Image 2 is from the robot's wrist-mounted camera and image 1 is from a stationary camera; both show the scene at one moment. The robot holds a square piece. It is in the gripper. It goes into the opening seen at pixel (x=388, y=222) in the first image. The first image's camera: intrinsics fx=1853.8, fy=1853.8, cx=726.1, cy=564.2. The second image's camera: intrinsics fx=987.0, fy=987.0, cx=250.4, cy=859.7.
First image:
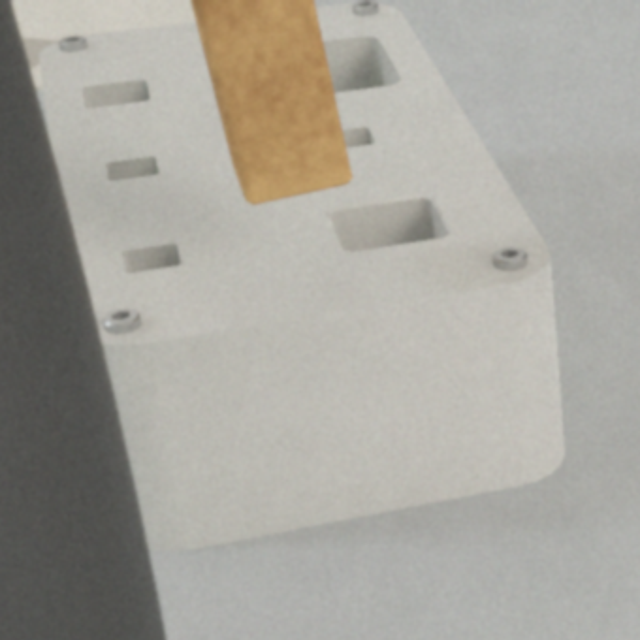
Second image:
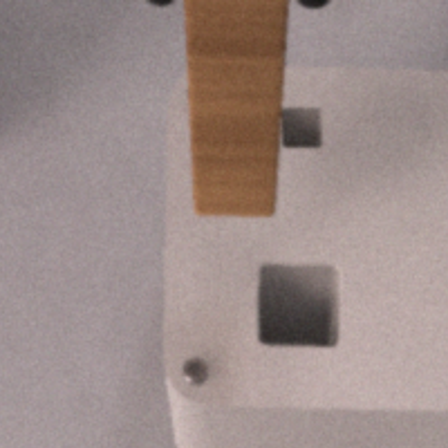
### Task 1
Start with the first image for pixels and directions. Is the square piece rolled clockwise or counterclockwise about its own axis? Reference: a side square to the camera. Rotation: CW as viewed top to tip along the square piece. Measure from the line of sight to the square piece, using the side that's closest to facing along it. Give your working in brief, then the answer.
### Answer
Across its tip, its midline runs from [245, 187] to [340, 166]
Square to the camera, that would run from [245, 185] to [341, 167]
So it's rolled about 4° counterclockwise
=> counterclockwise

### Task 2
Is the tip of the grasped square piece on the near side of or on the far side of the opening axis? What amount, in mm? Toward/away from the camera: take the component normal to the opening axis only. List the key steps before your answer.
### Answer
The first image: tip at [293, 176], opening at [388, 222]
The second image: tip at [234, 180], opening at [299, 304]
Let g be the gap along the axis, d the offset away from the first image's camera, and s the offset to the right in the first image
s ≈ -10.8 mm
In the first image it looks 6.4 mm out along the axis: 0.91 g + 0.41 d + 0.01 s = 6.4
In the second image it looks -12.4 mm across the axis (right is positive): 1.0 d - 0.01 s = -12.4
Solving: g = 12.8 mm, d = -12.5 mm
=> 12.5 mm to the near side

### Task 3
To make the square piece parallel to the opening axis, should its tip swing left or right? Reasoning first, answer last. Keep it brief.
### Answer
Tip at [293, 176]
10 mm back along its center line: [274, 97]
If it were straight, that would be at [280, 96]
The difference has a component of 6.3 px left
At about 8.75 px/mm, that's 6.3 / 8.75 = 0.7 mm
Its top leans asin(0.7 / 10) = 4° that way, so its tip points right
=> left

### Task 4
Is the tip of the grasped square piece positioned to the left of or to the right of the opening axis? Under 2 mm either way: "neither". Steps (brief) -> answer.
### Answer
Tip at [293, 176], opening at [388, 222]
Gap along the axis ≈ 12.7 mm
Pushed straight in, it lands at [308, 273]
Its miss has a component of 86.1 px left
Scale that way ≈ 8.0 px/mm
Offset = 86.1 / 8.0 = 10.8 mm
=> left

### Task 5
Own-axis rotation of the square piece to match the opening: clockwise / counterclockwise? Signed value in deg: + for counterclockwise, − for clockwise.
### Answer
-1
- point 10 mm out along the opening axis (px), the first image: [378, 149]
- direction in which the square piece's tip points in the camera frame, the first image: [0.08, 0.80, 0.59]
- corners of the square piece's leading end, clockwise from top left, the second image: [198, 145], [271, 146], [271, 216], [197, 214]
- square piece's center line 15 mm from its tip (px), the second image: [235, 101]
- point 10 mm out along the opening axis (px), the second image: [303, 269]
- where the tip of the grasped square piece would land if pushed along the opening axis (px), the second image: [234, 231]
